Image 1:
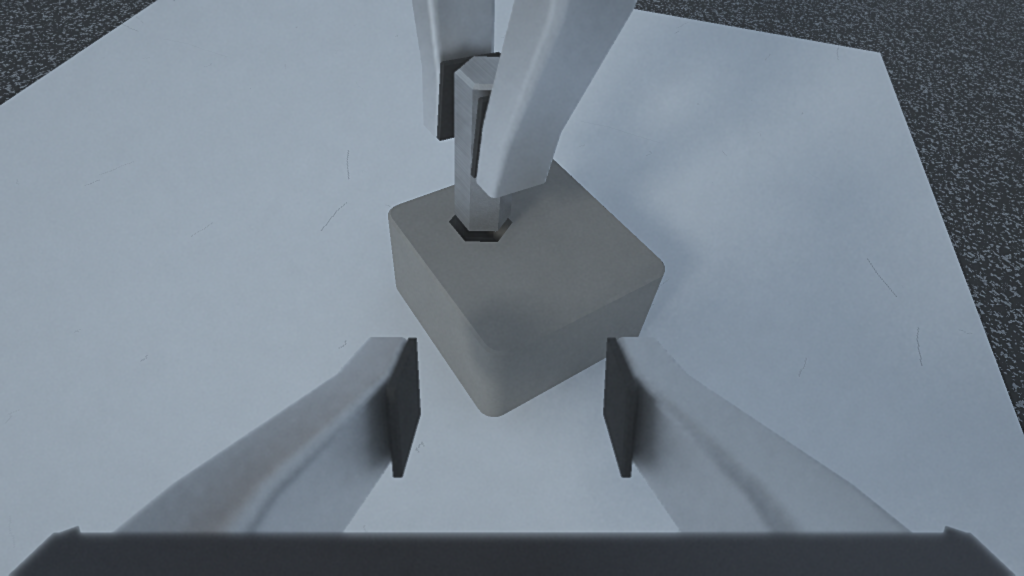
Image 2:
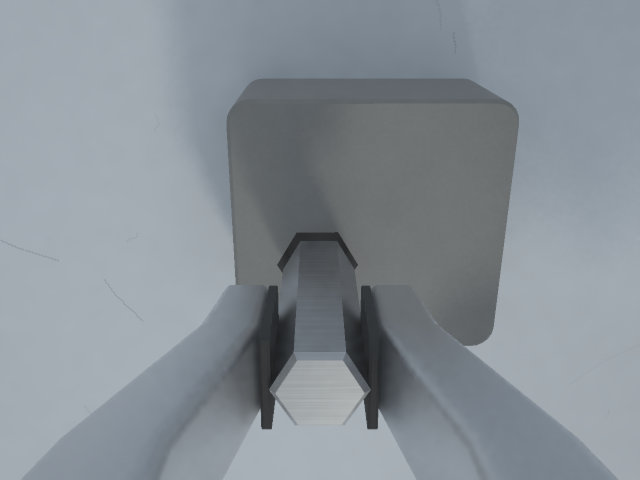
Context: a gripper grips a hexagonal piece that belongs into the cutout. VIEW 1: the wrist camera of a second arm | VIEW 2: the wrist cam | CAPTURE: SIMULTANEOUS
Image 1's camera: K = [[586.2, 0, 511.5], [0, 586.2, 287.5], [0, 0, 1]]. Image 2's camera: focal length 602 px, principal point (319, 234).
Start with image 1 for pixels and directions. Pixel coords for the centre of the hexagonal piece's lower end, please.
(482, 216)

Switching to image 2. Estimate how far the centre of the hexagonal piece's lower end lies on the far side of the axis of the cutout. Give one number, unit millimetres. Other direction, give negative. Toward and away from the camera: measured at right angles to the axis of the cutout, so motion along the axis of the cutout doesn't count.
-0.3

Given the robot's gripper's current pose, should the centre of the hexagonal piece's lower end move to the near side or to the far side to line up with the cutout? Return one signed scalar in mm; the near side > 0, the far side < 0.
-0.3

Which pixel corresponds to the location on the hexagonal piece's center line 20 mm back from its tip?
(319, 310)

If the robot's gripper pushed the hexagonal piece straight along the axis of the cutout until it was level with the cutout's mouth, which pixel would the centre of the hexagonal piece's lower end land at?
(318, 263)

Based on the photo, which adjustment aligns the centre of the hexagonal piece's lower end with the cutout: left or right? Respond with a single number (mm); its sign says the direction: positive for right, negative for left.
-0.3

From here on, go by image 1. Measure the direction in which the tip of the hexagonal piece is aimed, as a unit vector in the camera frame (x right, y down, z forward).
[-0.07, 0.65, 0.76]

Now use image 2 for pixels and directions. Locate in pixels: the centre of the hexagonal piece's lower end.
(318, 267)

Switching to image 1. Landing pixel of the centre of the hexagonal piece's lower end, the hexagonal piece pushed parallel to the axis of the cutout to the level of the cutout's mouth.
(482, 222)

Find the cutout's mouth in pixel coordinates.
(480, 222)

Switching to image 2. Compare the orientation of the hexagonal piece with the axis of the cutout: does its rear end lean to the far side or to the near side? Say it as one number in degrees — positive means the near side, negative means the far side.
0

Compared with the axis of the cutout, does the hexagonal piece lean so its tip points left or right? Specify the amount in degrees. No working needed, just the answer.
0°

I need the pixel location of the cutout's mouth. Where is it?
(317, 264)

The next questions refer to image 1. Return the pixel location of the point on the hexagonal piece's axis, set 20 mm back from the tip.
(485, 161)
